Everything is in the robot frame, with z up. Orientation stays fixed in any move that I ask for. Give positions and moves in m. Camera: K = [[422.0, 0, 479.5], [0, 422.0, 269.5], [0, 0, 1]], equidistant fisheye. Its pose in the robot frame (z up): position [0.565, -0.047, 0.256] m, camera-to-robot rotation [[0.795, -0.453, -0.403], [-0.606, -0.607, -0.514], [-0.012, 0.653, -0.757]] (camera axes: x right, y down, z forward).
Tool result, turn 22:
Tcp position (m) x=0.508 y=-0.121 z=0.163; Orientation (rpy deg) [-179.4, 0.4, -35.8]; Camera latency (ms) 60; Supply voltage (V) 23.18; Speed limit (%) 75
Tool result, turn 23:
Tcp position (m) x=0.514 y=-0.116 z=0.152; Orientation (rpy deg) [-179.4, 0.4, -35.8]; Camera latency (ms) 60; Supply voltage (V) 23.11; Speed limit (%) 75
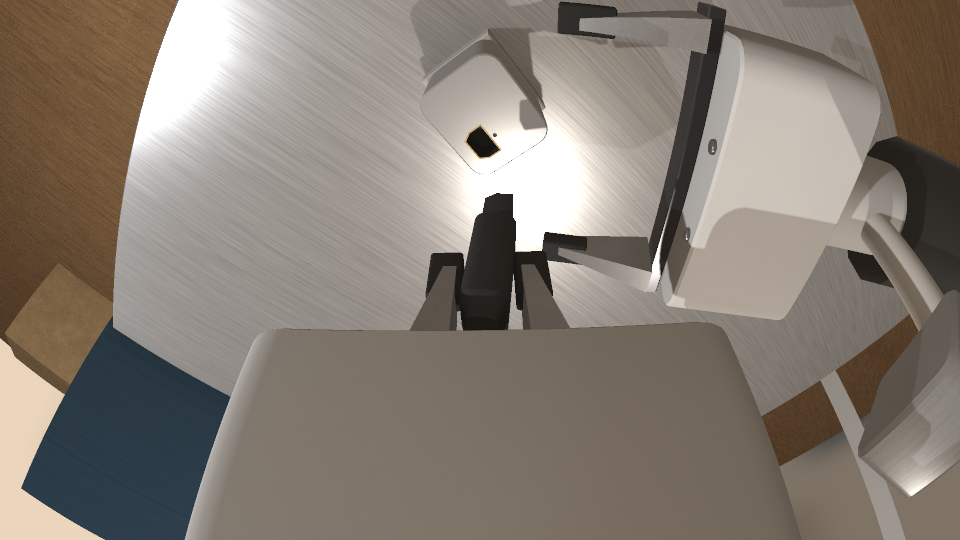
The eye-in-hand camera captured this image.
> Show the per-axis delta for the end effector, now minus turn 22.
x=0.006 y=0.005 z=-0.011
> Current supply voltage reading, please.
23.11 V
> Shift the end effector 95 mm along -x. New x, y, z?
x=0.419 y=-0.116 z=0.152
